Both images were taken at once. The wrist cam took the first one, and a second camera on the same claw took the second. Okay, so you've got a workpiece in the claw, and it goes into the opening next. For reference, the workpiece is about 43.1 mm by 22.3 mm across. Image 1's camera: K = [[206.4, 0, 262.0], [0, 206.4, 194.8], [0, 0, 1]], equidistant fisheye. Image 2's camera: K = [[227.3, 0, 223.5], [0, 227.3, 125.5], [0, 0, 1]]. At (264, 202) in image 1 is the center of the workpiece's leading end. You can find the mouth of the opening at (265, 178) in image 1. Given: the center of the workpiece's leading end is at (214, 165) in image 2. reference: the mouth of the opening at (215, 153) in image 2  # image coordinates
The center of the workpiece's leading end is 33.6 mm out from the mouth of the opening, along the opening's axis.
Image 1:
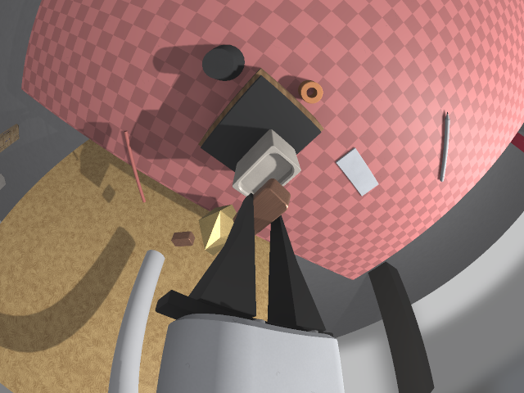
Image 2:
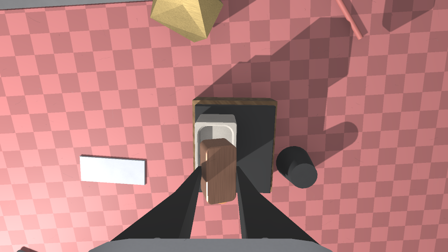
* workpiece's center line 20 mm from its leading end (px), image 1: (258, 214)
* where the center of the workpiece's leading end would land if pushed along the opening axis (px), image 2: (215, 151)
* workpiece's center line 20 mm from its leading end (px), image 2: (221, 175)

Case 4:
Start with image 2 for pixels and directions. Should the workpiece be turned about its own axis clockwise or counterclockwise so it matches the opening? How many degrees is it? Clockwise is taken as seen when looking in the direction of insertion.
clockwise, 0.8 degrees

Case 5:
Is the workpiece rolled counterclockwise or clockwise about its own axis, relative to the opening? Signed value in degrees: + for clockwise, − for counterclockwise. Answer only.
-0.8
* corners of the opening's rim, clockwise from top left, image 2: (199, 126), (232, 126), (231, 178), (199, 178)

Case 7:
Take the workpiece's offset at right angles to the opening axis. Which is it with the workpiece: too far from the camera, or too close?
Too close to the camera, 2 mm.

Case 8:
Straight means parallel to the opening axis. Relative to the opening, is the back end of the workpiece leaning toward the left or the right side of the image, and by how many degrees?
Toward the right side, 17.9 degrees

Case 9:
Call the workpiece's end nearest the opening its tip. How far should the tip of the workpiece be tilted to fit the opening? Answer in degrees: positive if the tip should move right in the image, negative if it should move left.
+17.9°
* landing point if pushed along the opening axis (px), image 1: (264, 179)
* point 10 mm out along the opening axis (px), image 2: (215, 156)

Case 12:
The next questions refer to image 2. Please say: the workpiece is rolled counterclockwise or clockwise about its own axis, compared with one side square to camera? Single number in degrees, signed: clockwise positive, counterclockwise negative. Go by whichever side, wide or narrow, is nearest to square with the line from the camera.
32.5
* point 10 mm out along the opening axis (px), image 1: (265, 184)
